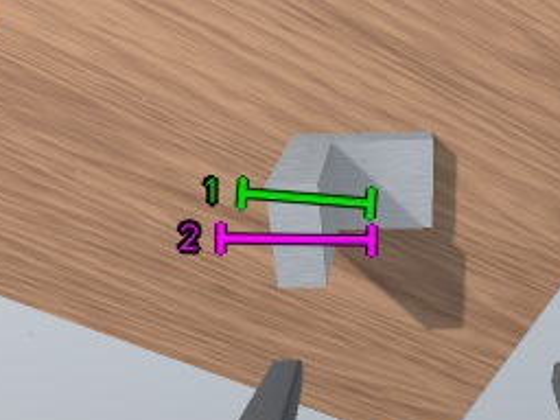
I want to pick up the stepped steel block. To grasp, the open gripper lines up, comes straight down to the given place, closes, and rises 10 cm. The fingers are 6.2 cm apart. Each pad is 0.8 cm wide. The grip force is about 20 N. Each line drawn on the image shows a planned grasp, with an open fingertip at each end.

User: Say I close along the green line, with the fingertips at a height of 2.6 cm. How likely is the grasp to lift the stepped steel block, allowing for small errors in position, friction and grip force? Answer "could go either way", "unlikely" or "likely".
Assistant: likely
